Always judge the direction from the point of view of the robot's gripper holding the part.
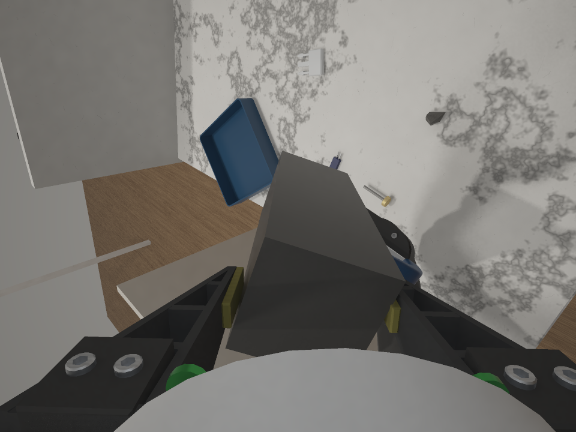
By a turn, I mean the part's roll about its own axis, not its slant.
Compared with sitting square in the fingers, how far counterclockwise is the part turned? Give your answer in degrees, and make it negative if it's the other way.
-18
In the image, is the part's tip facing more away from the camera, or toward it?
away
